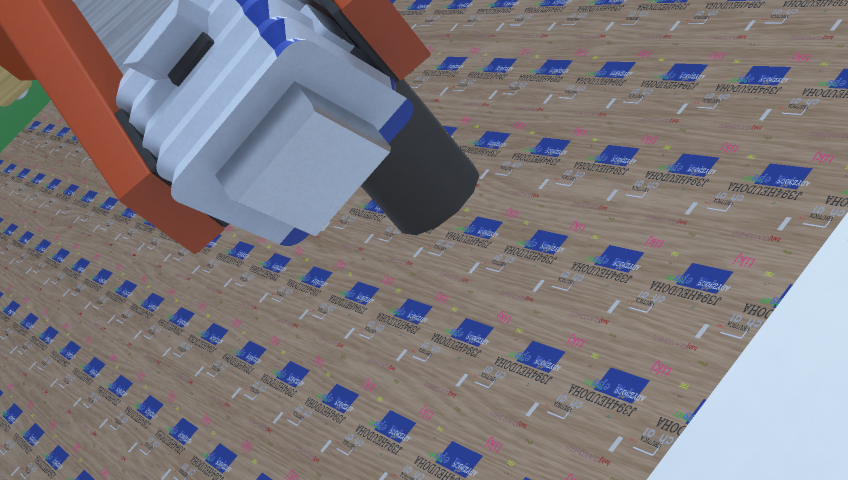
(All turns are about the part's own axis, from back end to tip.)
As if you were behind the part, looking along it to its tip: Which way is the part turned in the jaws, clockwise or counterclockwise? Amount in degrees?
Clockwise, 13°
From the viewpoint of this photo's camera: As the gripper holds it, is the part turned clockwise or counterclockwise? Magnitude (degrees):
Counterclockwise, 13°
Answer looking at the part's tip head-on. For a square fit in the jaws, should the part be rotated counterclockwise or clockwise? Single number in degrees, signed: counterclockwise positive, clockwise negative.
-13
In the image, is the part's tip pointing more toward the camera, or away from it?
Toward
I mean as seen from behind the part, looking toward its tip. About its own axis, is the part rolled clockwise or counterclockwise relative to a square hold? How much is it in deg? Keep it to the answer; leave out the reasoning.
Clockwise, 13°
